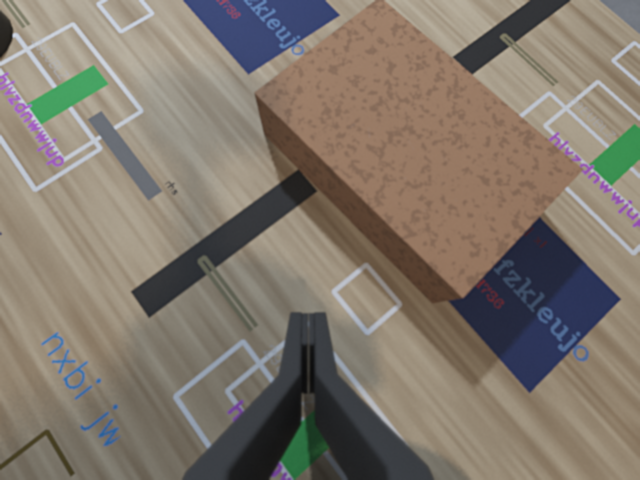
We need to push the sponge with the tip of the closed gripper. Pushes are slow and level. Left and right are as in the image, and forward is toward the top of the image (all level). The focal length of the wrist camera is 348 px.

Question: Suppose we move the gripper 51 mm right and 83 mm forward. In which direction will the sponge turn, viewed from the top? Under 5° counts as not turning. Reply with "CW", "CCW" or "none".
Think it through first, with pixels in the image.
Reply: The push goes from (308, 337) to (434, 125).
In the image, it goes mostly up.
The center of mass is at (406, 149). Projected to the push's height, it's at (408, 145).
The push's line passes right of the center of mass.
Pushing up, right of the center of mass, turns it counterclockwise.
Answer: CCW
